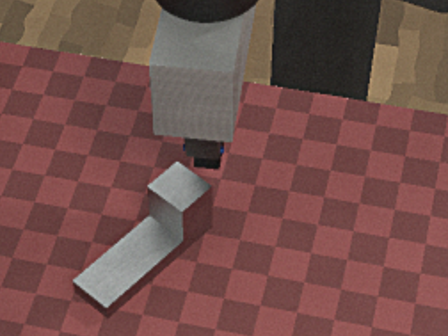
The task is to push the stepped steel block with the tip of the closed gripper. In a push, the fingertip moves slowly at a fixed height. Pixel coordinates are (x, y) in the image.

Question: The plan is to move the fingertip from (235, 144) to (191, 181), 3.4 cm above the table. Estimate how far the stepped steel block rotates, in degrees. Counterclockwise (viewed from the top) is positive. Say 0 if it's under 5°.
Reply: 0
